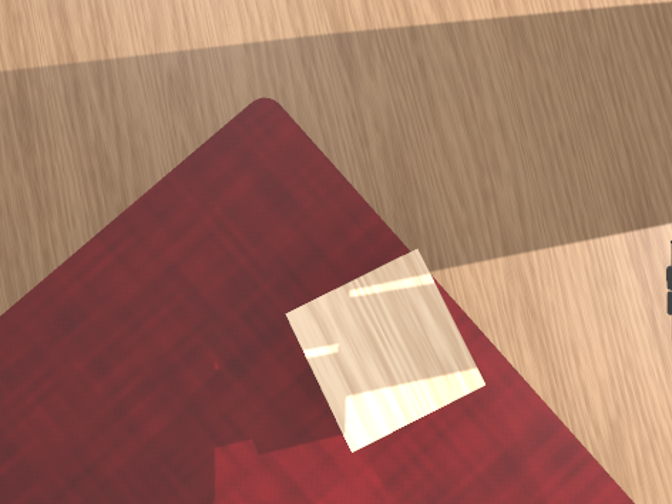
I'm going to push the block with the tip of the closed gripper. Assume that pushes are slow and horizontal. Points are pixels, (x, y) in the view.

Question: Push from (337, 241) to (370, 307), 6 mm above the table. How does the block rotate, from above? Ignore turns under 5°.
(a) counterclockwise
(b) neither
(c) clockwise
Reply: b
